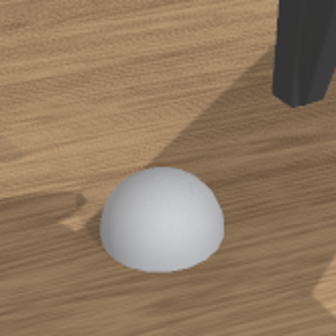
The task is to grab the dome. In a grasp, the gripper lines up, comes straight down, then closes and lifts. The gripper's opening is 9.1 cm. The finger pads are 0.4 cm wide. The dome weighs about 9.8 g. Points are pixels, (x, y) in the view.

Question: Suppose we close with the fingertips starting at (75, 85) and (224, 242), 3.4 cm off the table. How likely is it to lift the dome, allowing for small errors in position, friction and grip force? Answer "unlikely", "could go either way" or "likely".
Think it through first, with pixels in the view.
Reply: Way in: clear.
Between the pads: nothing. They close 1.4 cm short of it.
Answer: unlikely
